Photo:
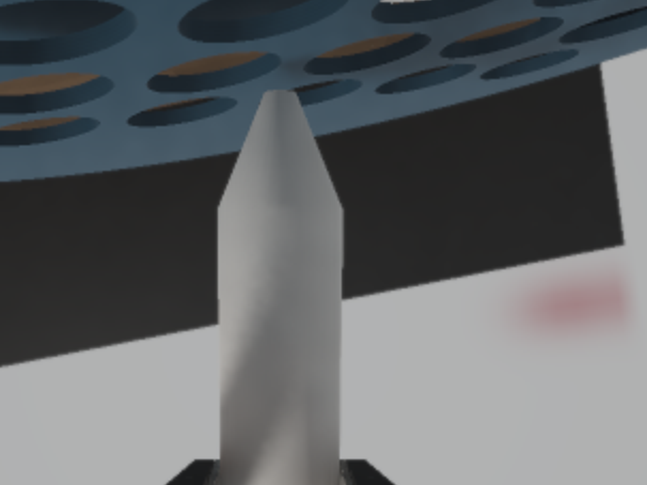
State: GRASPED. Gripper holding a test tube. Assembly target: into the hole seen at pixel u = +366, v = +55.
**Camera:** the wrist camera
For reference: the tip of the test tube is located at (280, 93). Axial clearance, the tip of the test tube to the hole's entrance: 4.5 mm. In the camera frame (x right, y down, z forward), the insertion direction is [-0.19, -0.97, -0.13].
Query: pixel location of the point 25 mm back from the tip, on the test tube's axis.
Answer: (280, 250)
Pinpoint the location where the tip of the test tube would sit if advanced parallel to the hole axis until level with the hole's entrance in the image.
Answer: (274, 64)
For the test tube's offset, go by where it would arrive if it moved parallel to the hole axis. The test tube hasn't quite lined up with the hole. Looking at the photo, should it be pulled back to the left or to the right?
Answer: It should be pulled back to the right.
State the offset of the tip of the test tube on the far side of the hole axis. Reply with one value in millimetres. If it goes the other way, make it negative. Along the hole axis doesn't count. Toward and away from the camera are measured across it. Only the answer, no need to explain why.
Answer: -8.2
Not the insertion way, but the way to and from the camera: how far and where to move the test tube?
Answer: 8.2 mm farther from the camera
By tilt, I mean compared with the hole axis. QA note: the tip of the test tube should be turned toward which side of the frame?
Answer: Left
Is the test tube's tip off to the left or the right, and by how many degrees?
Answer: The right, 11°
